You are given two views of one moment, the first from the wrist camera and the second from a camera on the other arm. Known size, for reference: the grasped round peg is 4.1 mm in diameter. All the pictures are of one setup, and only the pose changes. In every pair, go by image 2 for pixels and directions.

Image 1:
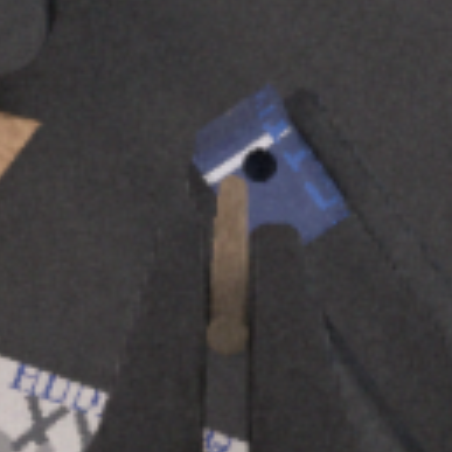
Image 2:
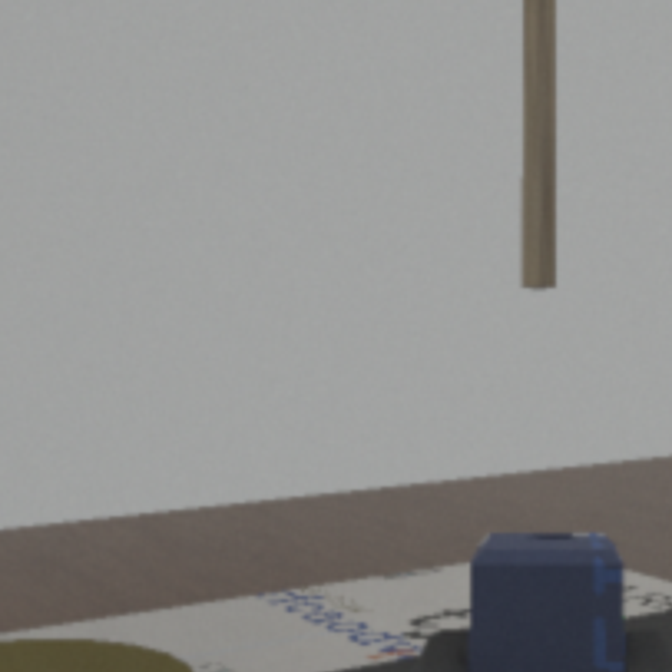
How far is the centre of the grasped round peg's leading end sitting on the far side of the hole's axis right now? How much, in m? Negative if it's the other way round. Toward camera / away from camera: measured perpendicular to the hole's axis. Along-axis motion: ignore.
0.0048

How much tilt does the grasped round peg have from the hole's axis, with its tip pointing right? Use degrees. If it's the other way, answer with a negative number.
0.1

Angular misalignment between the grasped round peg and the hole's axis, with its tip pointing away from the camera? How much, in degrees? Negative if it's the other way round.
-0.3
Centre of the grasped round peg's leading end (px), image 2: [538, 287]
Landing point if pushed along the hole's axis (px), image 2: [537, 533]

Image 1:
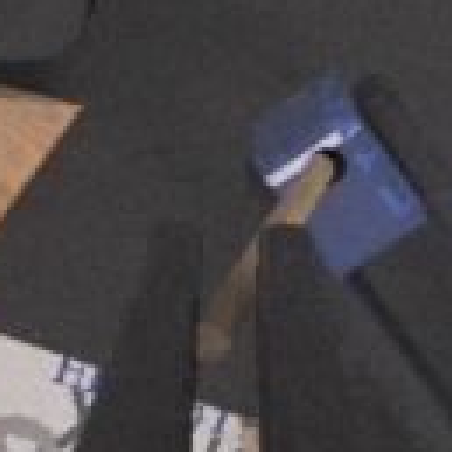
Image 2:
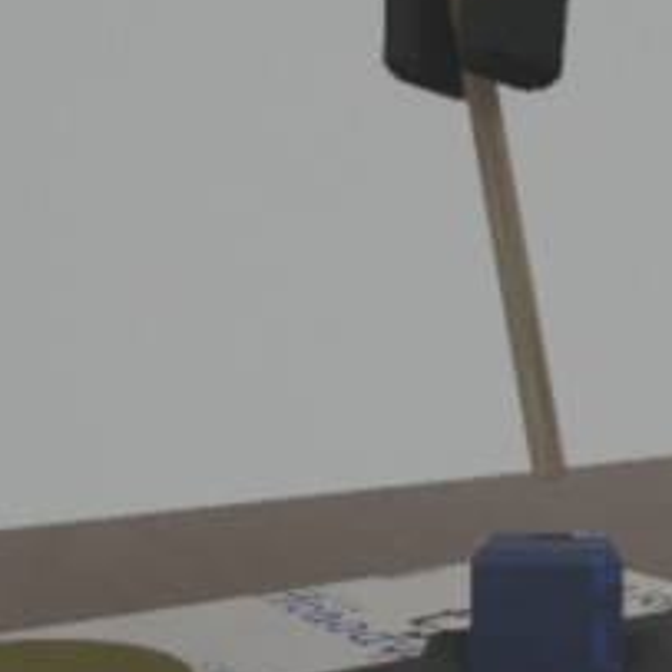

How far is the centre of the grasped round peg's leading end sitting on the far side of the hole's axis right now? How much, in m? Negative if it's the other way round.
0.0020

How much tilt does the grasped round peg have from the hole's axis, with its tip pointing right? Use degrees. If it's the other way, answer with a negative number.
10.4

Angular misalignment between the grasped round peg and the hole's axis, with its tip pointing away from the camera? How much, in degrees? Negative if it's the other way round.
-6.0
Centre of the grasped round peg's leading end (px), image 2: [550, 478]
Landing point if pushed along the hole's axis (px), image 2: [550, 535]

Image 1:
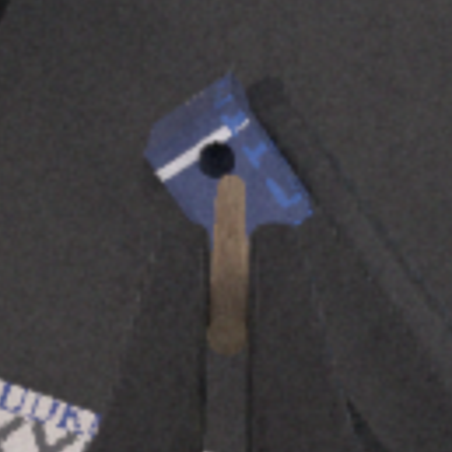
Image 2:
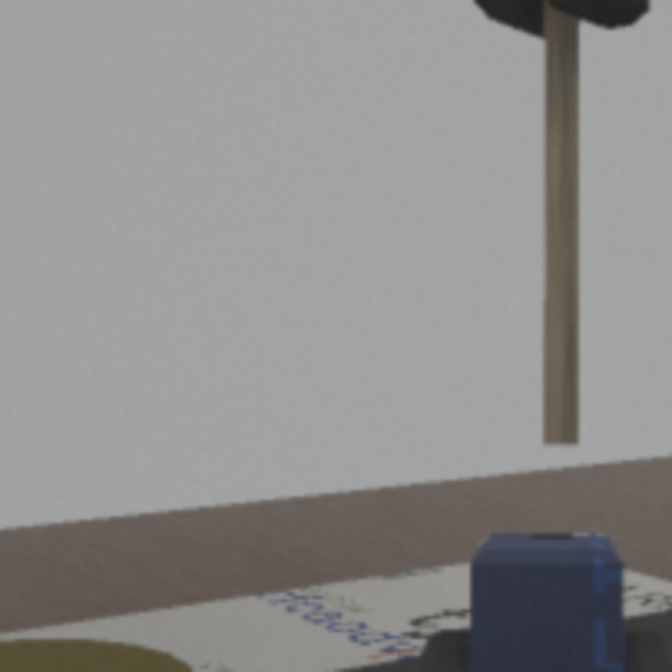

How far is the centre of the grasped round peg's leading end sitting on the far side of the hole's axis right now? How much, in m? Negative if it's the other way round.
-0.0029

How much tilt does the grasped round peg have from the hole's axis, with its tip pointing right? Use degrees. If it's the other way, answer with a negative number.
0.0

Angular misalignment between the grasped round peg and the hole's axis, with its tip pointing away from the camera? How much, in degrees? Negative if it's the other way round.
-0.2
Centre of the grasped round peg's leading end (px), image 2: [560, 445]
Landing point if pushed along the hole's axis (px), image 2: [560, 539]

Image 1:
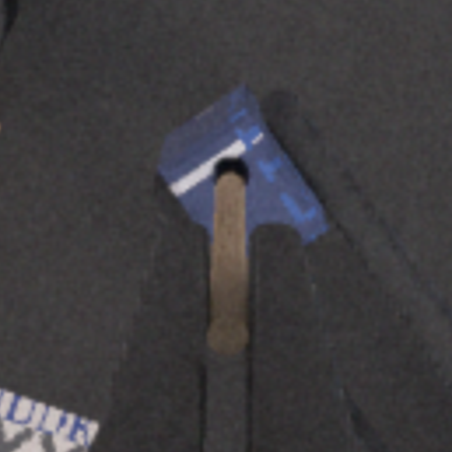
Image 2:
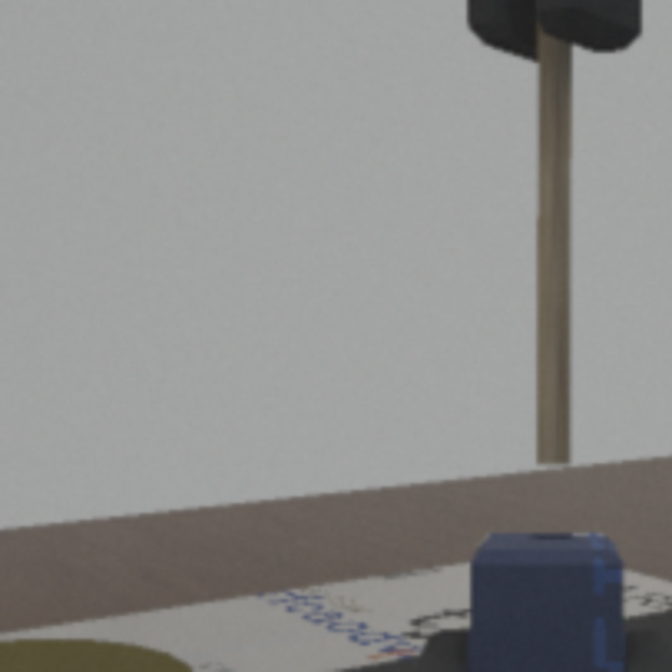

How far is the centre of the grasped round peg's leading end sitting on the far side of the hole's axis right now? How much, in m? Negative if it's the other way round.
0.0000

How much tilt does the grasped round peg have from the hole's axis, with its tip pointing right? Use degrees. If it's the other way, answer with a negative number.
0.0

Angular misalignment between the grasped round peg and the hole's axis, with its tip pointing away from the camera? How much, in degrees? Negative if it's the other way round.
0.0
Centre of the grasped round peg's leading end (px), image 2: [553, 464]
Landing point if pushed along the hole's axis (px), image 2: [553, 536]

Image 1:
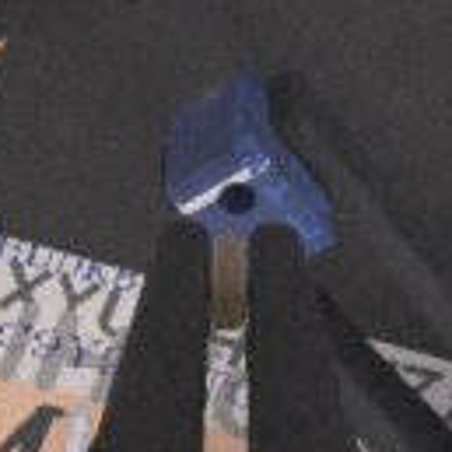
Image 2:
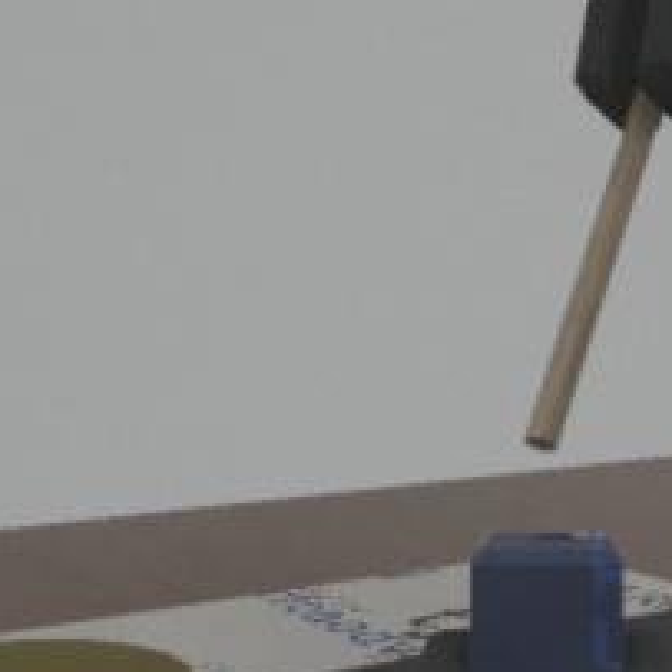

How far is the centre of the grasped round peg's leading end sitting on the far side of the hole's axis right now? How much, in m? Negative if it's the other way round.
-0.0004

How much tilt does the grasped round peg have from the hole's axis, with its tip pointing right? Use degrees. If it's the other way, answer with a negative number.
-16.2

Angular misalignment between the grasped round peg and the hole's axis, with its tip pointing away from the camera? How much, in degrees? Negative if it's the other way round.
-23.9
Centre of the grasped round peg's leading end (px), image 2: [540, 444]
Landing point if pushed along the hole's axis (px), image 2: [540, 537]
